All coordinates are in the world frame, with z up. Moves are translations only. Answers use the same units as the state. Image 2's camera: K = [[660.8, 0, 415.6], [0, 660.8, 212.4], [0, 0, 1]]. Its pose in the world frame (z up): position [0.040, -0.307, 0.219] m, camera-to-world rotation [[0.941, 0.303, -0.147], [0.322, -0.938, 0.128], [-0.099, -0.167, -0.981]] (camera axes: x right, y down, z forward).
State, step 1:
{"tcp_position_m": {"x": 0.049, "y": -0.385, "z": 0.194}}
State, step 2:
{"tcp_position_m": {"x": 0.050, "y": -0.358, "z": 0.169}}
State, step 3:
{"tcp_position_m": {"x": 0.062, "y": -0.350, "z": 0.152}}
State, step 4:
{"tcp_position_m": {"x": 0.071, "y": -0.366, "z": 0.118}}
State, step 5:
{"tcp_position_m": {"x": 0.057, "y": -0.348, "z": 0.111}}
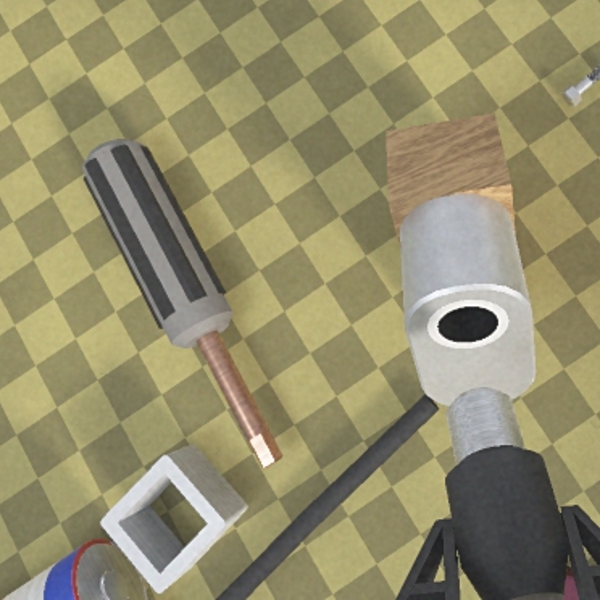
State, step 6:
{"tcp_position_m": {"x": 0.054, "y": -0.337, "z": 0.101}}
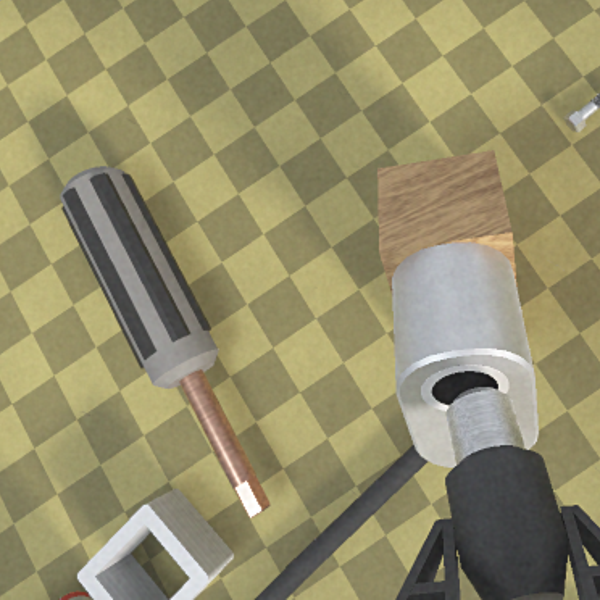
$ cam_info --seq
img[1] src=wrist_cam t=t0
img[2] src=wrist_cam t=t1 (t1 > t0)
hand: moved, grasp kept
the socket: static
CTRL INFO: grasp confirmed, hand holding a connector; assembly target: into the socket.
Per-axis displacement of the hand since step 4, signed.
{"x": -0.017, "y": 0.029, "z": -0.017}
